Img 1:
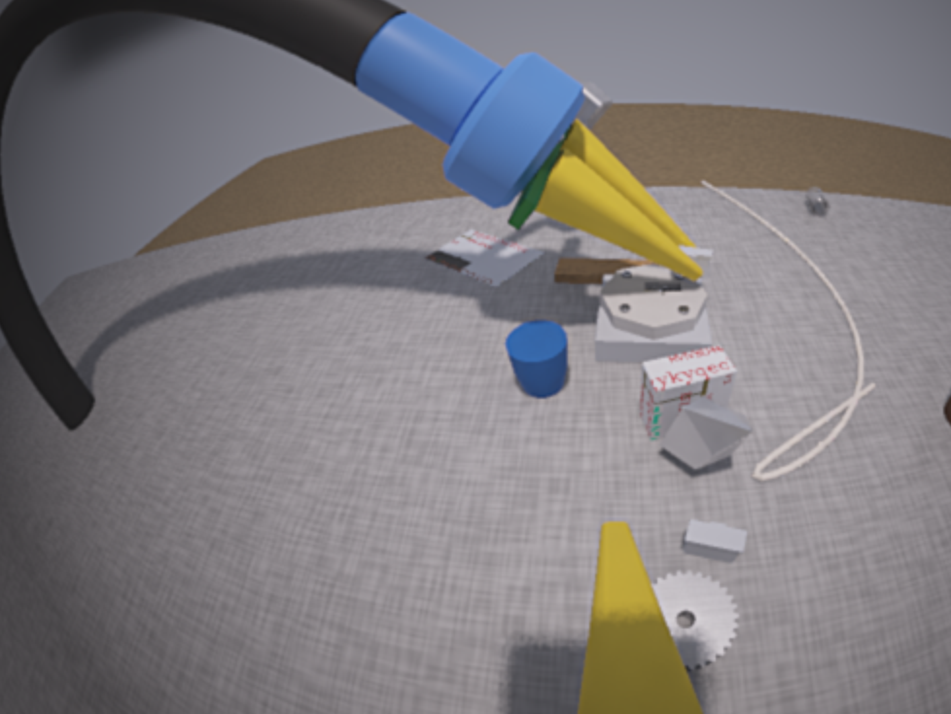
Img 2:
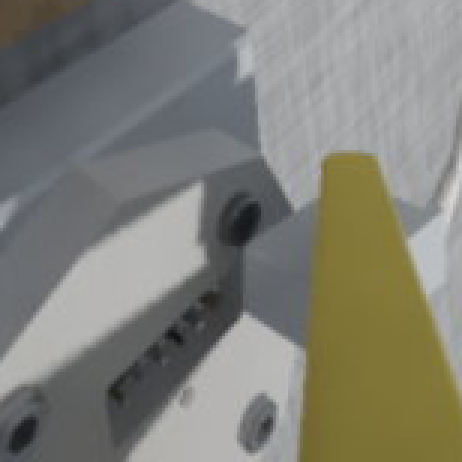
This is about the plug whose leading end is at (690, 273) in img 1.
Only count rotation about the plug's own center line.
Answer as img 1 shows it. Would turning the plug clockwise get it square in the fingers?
no

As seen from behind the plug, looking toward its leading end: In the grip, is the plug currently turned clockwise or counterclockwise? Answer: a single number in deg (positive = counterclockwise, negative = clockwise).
-12

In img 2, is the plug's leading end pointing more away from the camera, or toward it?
away
